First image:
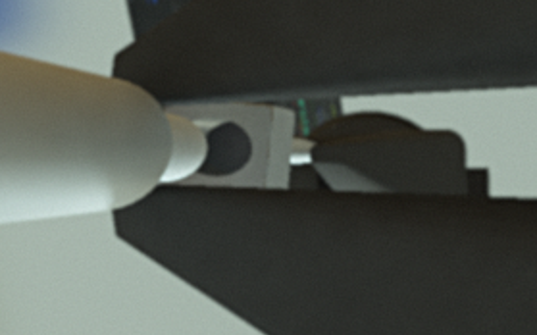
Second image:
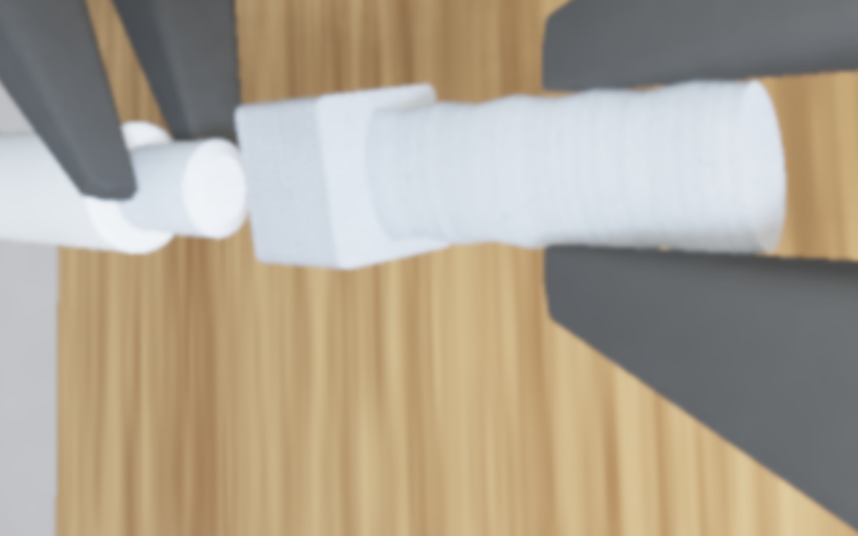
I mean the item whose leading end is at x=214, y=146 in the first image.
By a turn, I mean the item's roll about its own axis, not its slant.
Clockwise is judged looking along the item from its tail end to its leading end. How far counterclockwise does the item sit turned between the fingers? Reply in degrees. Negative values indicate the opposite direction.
8
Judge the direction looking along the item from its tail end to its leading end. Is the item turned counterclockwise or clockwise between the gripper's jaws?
Counterclockwise
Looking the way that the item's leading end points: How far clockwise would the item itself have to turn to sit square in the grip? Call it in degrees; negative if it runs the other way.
8
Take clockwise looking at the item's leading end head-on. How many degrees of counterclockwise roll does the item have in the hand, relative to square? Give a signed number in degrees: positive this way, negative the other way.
-8
